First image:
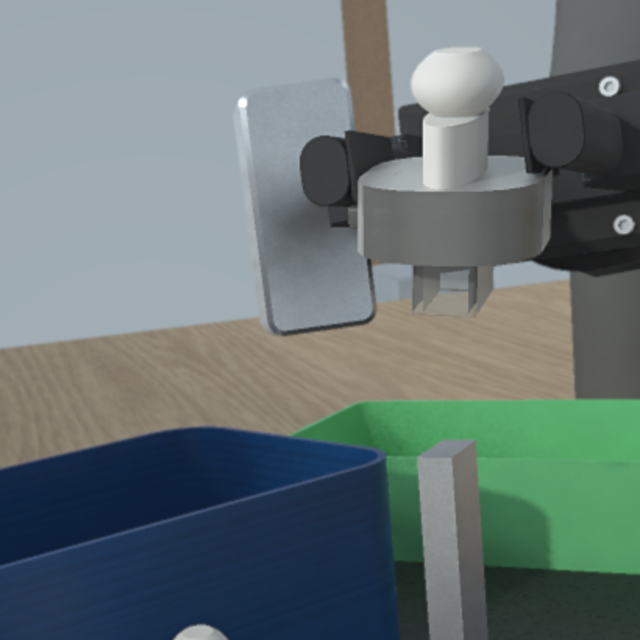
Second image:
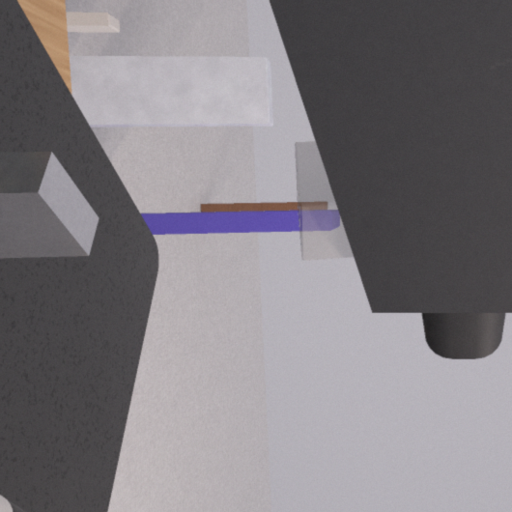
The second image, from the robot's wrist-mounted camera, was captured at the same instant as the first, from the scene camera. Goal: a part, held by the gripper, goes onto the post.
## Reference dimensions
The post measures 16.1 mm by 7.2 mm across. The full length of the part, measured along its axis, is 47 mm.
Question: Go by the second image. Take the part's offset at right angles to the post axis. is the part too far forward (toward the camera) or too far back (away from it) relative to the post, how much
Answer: too far back, 11 mm
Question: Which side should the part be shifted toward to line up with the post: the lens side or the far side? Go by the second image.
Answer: the lens side
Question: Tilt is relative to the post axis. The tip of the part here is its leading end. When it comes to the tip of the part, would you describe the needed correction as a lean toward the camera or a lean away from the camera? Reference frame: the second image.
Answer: Away
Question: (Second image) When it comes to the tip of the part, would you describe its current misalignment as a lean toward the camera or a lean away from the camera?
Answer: Toward
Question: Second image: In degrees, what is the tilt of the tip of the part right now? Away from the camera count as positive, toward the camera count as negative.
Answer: -9°
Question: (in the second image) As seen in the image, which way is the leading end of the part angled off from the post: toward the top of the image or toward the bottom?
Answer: bottom
